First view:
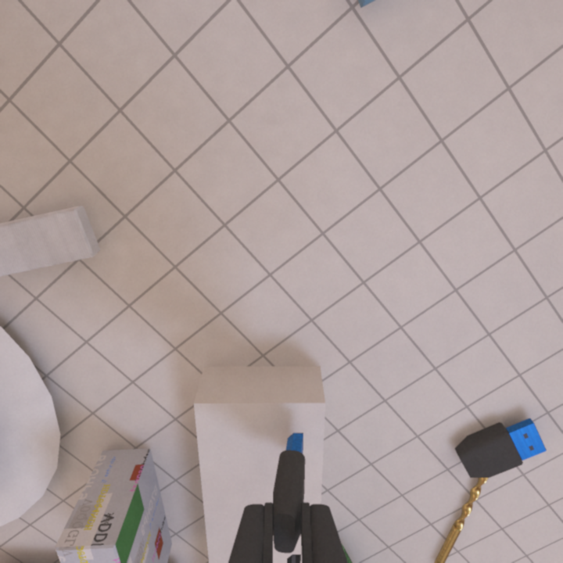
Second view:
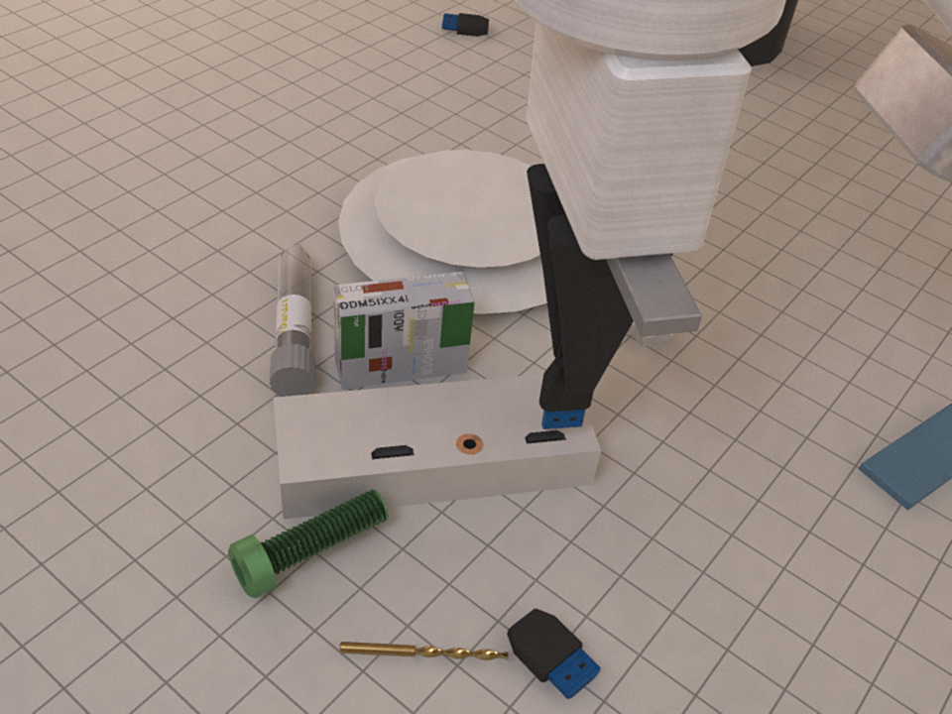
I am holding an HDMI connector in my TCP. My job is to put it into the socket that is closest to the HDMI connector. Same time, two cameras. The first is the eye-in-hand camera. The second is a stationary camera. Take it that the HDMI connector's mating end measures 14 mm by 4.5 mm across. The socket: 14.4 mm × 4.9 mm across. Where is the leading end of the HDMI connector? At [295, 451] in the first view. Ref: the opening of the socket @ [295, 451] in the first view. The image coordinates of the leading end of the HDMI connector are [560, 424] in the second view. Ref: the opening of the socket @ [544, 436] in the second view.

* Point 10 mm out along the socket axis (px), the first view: [296, 476]
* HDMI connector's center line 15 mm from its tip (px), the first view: [289, 492]
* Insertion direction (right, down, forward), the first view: [0.00, -0.39, 0.92]
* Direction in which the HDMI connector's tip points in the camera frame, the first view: [0.12, -0.36, 0.93]
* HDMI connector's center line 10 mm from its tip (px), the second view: [565, 402]
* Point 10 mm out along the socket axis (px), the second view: [548, 417]
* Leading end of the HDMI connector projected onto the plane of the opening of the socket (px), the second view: [558, 434]
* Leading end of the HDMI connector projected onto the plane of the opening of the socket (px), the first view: [294, 438]

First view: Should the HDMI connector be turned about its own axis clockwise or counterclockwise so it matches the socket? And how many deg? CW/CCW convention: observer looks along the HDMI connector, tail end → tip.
0°

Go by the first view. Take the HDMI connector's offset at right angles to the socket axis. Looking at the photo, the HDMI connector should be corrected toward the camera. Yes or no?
No

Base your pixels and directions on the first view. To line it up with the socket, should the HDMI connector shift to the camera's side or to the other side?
the other side

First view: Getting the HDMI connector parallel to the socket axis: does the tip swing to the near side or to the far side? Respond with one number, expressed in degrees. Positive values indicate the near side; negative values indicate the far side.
2

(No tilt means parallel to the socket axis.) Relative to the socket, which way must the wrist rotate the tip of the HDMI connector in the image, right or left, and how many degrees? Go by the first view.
Left, 7 degrees

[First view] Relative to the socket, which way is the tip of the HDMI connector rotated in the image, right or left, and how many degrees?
Right, 7 degrees

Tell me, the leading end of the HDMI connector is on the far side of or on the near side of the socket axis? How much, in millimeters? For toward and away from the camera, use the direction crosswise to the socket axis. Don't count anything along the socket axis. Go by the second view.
2.2 mm to the far side
